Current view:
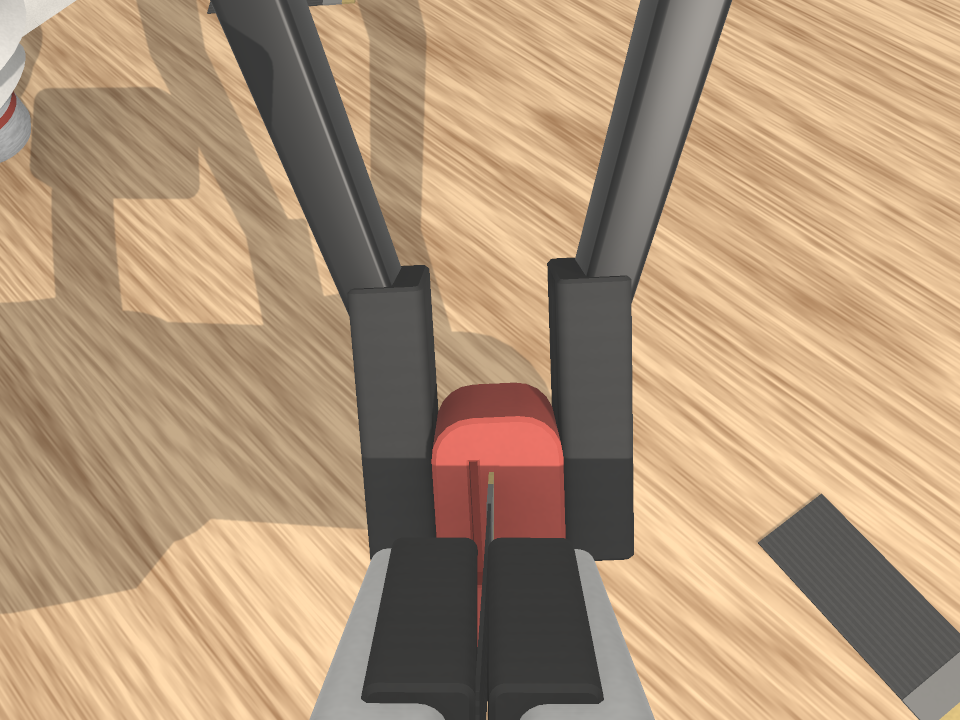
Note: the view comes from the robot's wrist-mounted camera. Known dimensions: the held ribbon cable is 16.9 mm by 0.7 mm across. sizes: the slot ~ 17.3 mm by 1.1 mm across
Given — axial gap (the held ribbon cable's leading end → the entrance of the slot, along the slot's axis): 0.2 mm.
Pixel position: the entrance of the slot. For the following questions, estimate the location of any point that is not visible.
(476, 525)

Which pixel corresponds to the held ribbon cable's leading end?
(491, 533)

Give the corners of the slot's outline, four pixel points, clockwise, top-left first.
(468, 462), (477, 462), (484, 585), (475, 586)

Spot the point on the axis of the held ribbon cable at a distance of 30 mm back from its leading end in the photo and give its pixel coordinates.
(483, 664)

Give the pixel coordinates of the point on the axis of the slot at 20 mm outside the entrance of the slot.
(475, 602)

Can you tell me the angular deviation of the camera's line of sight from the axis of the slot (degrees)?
24°

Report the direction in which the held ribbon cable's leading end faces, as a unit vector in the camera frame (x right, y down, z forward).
[0.04, -0.26, 0.97]

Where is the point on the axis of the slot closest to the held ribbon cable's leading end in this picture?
(476, 525)

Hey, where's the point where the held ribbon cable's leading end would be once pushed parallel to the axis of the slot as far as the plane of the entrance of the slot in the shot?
(491, 532)

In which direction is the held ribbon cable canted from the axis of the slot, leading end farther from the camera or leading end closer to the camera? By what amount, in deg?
0°

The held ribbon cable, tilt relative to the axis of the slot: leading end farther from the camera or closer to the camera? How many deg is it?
0°

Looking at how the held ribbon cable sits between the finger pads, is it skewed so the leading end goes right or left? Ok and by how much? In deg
right, 2°

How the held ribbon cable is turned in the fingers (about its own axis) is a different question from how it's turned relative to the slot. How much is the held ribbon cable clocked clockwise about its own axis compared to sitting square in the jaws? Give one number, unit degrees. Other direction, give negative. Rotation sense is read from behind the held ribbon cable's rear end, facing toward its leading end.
0

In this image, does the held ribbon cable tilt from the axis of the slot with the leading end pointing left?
no

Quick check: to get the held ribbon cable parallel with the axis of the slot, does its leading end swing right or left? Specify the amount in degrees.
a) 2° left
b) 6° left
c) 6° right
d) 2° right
a

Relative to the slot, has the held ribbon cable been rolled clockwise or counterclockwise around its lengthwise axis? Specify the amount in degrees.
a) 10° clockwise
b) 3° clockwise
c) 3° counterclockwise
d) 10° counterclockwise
b

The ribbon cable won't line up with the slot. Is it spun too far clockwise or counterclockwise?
It's spun 3° too far clockwise.

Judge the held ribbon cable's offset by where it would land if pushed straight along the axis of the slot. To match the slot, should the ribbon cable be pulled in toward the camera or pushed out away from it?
Pulled in
